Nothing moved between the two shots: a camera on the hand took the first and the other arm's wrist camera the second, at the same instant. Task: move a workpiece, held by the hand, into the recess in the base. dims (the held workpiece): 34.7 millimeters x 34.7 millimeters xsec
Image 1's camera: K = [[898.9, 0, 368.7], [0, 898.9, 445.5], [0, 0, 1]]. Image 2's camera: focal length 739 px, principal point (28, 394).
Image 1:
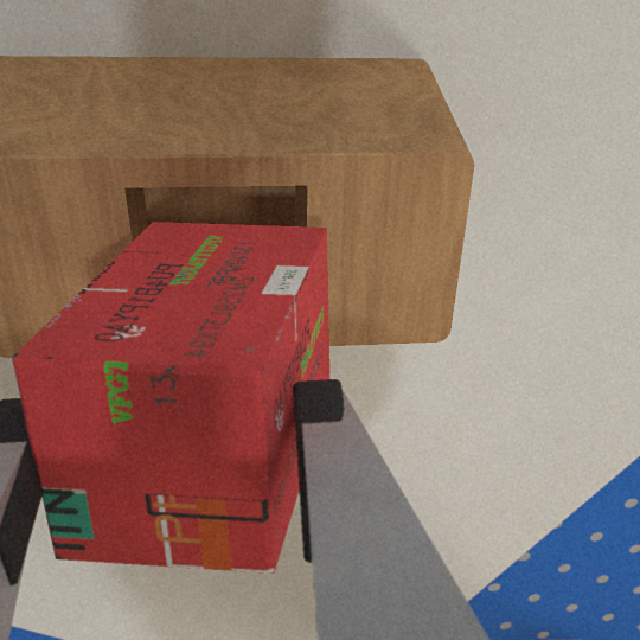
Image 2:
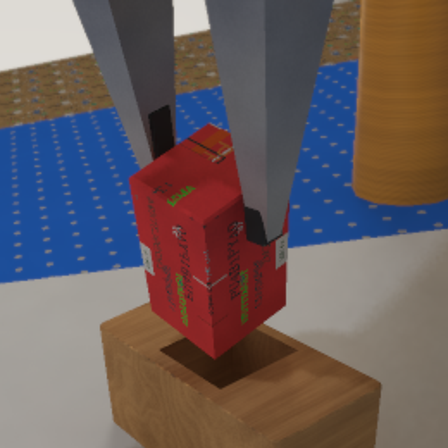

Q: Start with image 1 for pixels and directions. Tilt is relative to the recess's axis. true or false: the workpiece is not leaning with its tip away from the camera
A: false
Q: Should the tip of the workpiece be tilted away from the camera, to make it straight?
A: No
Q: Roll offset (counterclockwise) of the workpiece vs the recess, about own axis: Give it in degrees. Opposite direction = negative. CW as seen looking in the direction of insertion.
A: +3
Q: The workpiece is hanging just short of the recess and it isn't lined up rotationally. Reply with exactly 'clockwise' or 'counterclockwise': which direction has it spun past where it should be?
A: counterclockwise
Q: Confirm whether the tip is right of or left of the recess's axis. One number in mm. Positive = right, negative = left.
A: +4.6
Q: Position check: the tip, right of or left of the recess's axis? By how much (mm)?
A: Right, 4.6 mm
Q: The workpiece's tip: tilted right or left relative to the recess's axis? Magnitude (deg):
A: Right, 14 degrees
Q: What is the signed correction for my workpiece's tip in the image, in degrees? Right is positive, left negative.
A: -14°
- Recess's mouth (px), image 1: (222, 264)
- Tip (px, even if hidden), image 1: (246, 306)
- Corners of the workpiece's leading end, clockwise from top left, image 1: (159, 225), (323, 230), (326, 381), (176, 374)
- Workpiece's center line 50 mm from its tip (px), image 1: (178, 422)
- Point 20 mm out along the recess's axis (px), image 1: (223, 318)
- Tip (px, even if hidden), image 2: (217, 309)
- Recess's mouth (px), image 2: (226, 350)
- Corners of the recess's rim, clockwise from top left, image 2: (158, 349), (231, 315), (298, 350), (220, 389)
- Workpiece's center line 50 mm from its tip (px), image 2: (209, 207)
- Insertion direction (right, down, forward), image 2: [0.18, 0.81, 0.56]
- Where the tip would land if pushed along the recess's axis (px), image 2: (218, 345)
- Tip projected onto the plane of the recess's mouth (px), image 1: (243, 264)
